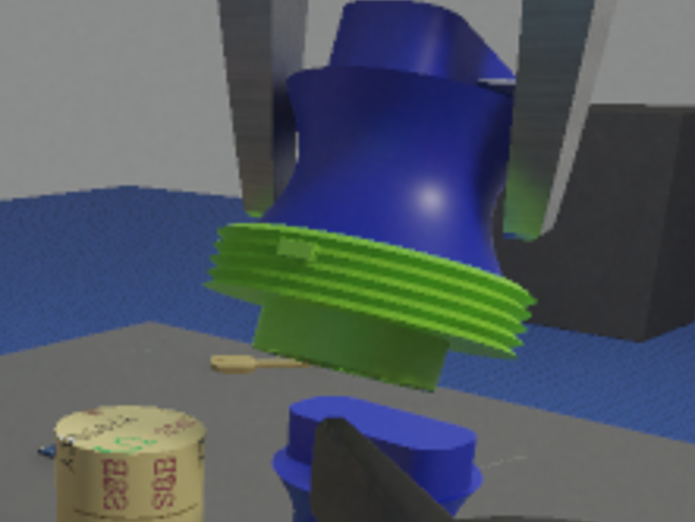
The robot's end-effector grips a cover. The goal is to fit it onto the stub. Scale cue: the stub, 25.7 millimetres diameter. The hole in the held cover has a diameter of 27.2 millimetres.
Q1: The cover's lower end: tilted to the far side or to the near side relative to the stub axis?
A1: Near side
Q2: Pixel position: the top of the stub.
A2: (130, 428)
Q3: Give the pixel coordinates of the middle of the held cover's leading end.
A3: (341, 370)
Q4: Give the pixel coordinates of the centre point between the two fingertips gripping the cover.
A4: (389, 225)
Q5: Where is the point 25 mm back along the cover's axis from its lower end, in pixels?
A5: (384, 219)
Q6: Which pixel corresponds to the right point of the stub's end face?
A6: (205, 431)
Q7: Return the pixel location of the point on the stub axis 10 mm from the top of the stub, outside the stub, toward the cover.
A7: (130, 372)
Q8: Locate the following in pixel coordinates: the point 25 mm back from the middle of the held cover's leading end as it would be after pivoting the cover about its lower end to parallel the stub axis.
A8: (353, 215)
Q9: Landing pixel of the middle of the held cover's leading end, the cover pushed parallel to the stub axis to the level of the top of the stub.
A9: (336, 435)
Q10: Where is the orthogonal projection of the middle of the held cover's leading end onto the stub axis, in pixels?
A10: (130, 364)
